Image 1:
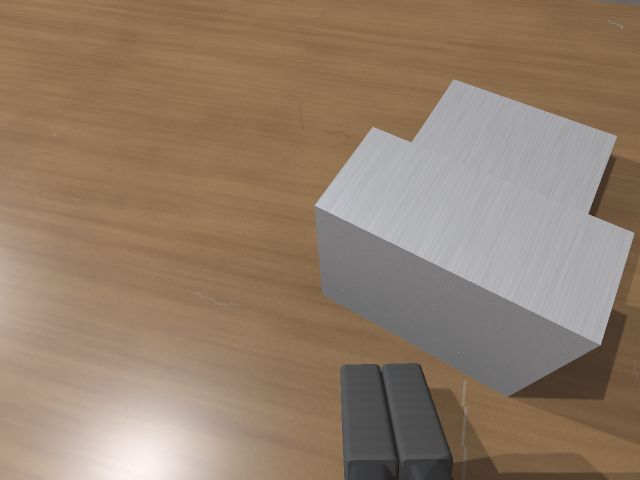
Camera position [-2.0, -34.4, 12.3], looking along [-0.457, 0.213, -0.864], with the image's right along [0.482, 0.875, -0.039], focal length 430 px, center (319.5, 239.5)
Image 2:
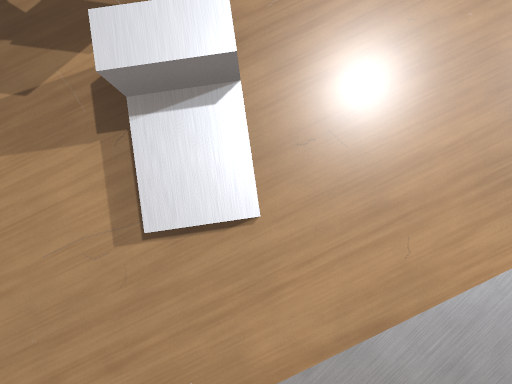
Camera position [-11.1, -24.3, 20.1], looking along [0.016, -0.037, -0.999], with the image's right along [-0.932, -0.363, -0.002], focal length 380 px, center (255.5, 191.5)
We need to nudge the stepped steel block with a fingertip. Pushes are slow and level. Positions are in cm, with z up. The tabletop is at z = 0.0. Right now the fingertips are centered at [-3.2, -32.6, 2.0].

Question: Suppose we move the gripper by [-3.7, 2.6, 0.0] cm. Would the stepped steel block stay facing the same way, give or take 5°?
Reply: No.
